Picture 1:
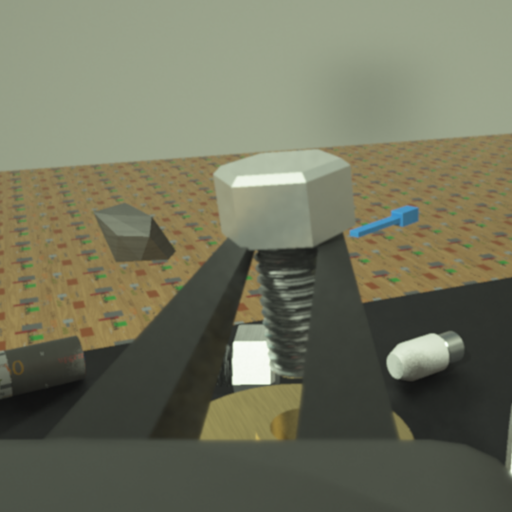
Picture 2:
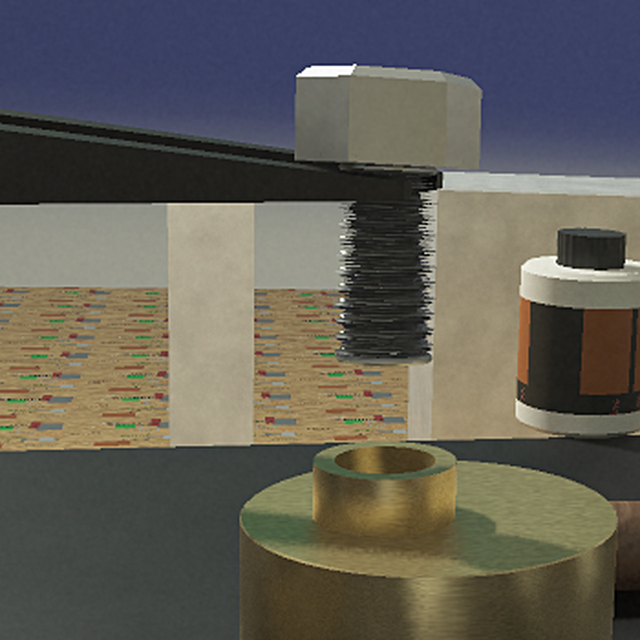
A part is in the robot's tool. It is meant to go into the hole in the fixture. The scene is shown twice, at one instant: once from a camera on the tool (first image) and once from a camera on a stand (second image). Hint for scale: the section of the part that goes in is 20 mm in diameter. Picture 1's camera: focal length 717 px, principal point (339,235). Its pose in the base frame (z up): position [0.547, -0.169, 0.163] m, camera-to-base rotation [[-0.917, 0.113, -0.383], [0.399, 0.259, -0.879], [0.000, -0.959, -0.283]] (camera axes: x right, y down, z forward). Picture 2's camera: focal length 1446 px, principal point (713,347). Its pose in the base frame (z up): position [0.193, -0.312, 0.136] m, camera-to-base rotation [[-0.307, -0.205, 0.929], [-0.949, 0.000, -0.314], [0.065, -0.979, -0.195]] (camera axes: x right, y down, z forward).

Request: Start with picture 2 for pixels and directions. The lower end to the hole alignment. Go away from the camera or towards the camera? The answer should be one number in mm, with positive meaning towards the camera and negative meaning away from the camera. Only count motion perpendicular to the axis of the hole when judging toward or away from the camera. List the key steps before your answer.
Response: Picture 2: lower end at (384,360), hole at (385,459)
Picture 1: lower end at (303,362), hole at (305,425)
Let g be the gap along the axis, d the offset away from picture 2's camera, and s the offset to the right in picture 2
s ≈ -0.7 mm
In picture 2 it looks 19.9 mm out along the axis: 0.96 g + 0.28 d = 19.9
In picture 1 it looks -0.1 mm across the axis (right is positive): -0.97 d - 0.25 s = -0.1
Solving: g = 20.6 mm, d = 0.3 mm
=> 0.3

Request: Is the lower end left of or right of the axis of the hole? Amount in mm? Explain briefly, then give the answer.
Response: Lower end at (384,360), hole at (385,459)
Gap along the axis ≈ 20.6 mm
Pushed straight in, it lands at (382,459)
Its miss has a component of 3.7 px left
Scale that way ≈ 5.02 px/mm
Offset = 3.7 / 5.02 = 0.7 mm
=> 0.7 mm left

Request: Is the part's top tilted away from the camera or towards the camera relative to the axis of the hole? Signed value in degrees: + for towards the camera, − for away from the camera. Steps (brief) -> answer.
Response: If it were straight, the part would be seen about 78° from end-on
It's seen about 83° from end-on
Its top leans 83 - 78 = 5° away from the camera, so its lower end points towards the camera
=> -5
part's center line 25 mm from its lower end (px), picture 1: (293,279)
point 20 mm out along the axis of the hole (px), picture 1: (304,362)
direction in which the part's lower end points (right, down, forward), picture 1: [0.09, 0.95, 0.31]
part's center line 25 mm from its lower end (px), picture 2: (387,236)
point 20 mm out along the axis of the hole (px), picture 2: (387,364)
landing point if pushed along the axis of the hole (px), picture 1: (304,427)
